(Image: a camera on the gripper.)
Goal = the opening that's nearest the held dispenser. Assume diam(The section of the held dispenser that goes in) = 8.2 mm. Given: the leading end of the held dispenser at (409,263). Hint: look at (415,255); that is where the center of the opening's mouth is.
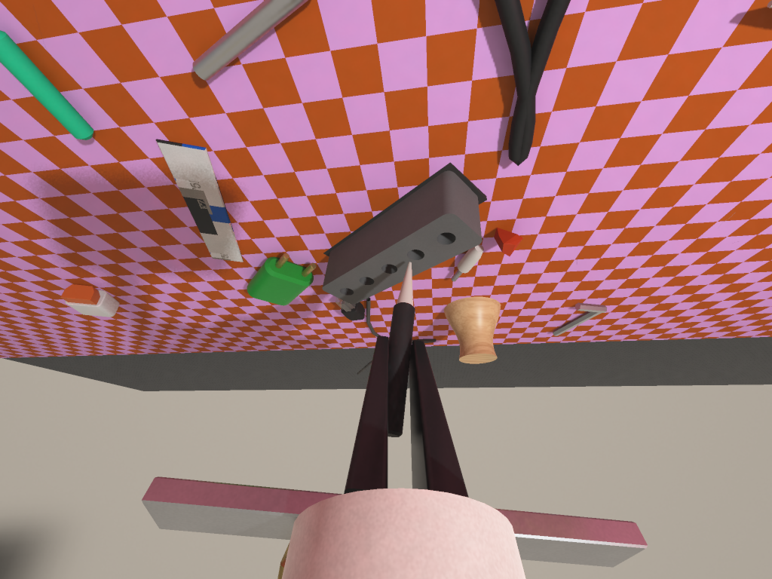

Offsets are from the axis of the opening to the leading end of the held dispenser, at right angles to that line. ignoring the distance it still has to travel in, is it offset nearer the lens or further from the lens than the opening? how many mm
further from the lens, 1.9 mm
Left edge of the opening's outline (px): (407,254)
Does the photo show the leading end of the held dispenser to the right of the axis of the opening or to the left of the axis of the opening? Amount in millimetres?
2.8 mm left
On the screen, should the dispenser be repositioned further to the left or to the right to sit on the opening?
It should be repositioned further to the right.
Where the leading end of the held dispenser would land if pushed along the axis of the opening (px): (410,257)
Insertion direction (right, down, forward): [0.08, -0.85, 0.52]
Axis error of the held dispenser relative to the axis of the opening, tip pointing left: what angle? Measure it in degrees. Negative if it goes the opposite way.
-3
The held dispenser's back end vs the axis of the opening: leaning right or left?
Left
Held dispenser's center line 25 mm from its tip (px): (404,304)
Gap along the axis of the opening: 3.8 mm
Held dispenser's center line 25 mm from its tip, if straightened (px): (407,305)
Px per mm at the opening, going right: 1.9
